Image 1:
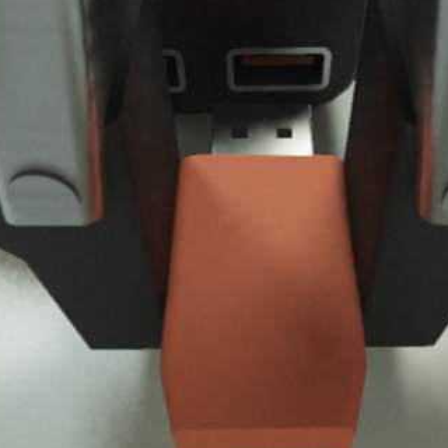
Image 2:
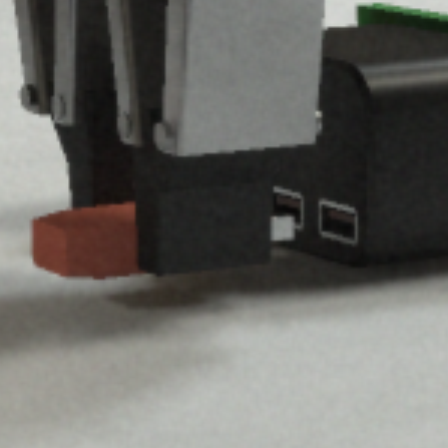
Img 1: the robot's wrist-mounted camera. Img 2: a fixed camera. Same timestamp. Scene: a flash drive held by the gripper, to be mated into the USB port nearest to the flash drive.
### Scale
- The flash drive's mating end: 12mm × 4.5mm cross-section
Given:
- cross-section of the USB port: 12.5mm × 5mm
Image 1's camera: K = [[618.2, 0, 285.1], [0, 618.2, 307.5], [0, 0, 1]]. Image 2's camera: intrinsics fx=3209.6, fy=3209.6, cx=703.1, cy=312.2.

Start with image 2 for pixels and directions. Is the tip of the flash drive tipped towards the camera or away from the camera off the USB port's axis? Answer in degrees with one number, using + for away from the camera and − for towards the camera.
-2.0
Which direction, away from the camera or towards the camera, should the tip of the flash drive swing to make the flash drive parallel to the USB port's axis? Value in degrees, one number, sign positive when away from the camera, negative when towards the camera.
2.0
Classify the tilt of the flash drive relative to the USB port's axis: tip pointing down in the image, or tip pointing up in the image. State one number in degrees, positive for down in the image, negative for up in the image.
0.4
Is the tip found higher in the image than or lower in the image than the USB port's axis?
Higher
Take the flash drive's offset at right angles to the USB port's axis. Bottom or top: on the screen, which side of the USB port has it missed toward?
top
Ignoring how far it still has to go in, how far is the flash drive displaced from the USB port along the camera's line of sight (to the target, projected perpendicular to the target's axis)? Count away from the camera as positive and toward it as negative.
+3 mm
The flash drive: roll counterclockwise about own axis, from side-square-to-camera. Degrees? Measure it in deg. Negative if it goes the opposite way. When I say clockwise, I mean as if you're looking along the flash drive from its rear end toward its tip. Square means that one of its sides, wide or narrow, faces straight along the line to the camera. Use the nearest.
-10.9
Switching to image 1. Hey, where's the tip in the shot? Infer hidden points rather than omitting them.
(262, 116)
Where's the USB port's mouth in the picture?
(278, 69)
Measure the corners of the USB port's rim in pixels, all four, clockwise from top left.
(232, 54), (325, 53), (322, 84), (234, 86)
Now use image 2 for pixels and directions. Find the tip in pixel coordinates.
(279, 222)
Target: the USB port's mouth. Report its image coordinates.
(338, 222)
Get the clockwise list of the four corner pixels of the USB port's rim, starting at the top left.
(320, 203), (354, 213), (355, 240), (321, 230)
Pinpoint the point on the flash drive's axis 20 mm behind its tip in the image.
(176, 233)
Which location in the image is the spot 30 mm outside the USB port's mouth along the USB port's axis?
(188, 239)
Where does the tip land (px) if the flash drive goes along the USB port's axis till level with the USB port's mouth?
(330, 216)
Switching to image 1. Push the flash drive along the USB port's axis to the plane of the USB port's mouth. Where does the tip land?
(258, 65)
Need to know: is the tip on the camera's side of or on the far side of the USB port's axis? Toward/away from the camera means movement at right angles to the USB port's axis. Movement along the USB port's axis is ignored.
Camera's side
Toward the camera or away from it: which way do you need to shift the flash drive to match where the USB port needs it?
Away
